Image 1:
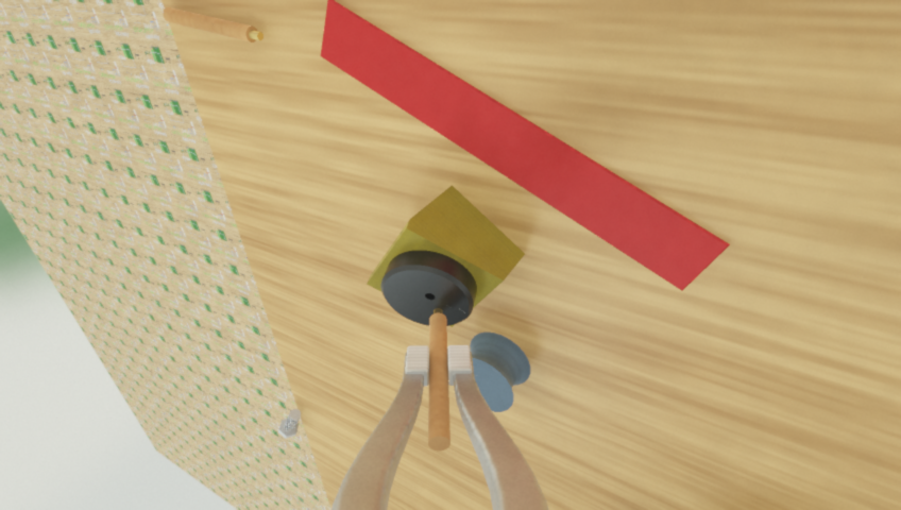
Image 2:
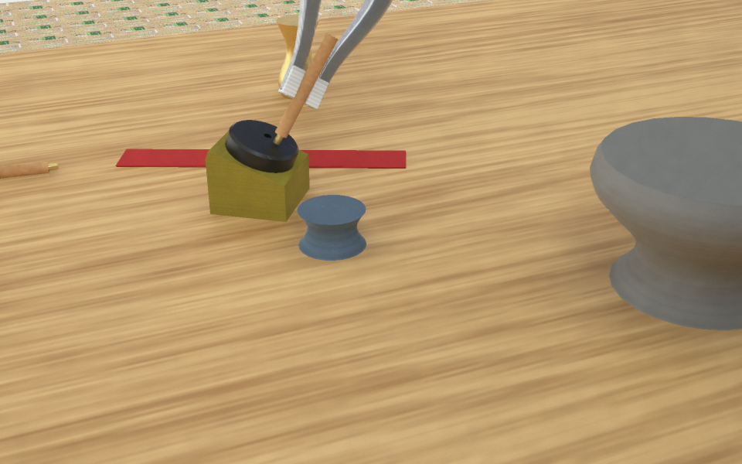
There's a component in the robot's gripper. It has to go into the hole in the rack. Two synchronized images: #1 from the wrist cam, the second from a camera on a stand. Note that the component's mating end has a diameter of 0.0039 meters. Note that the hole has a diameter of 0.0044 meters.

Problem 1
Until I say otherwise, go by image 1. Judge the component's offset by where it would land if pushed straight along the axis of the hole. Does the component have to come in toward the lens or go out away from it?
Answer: in
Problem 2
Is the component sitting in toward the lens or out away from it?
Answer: out
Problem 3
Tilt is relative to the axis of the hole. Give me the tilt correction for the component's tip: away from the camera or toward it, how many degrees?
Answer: Toward the camera, 18°
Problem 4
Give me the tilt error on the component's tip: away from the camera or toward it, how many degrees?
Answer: Away from the camera, 18°
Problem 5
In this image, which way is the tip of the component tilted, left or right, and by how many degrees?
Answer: Left, 10 degrees
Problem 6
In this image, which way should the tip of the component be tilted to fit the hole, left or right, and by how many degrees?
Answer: Right, 10 degrees
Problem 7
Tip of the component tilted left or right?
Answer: Left
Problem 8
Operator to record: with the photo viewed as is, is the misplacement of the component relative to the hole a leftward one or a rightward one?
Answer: Rightward
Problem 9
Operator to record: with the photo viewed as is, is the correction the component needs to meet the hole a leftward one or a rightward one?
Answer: Leftward
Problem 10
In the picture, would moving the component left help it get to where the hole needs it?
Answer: Yes
